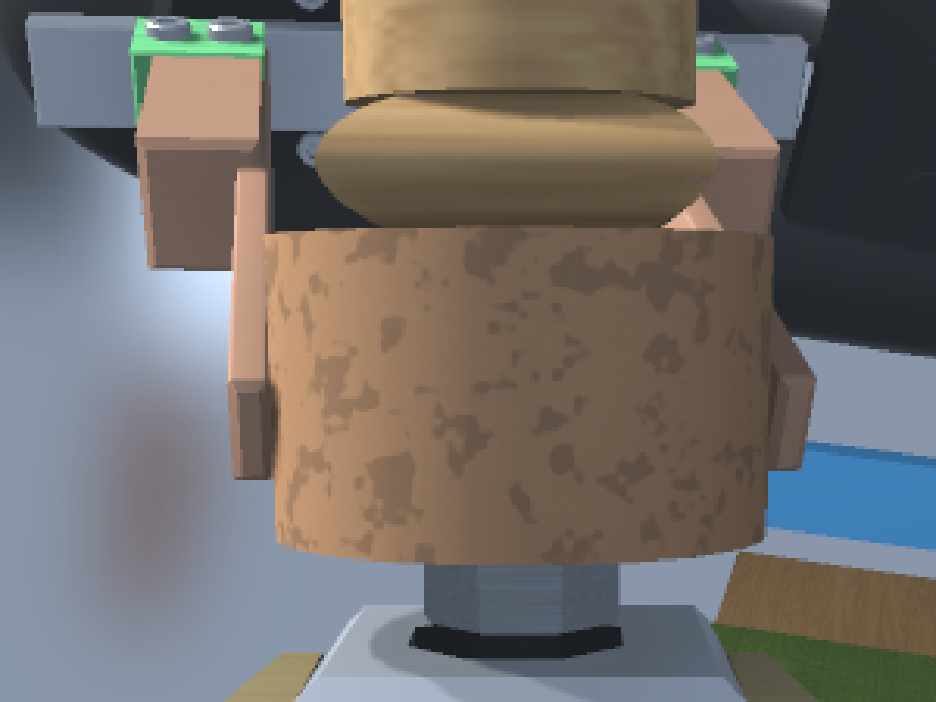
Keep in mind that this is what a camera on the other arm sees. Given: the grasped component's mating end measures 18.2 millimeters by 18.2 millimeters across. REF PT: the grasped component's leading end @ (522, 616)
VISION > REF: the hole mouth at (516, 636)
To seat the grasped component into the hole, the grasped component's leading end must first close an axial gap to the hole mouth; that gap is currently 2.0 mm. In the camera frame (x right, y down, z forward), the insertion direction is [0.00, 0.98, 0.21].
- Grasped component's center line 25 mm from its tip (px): (521, 352)
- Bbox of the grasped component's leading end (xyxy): [431, 599, 613, 634]
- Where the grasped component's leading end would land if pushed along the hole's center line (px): (523, 635)
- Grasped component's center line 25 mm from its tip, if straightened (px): (521, 352)
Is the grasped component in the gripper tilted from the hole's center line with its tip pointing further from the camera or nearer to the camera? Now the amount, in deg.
0.1° nearer
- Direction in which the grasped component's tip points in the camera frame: [0.00, 0.98, 0.20]
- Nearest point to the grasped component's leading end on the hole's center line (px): (516, 616)
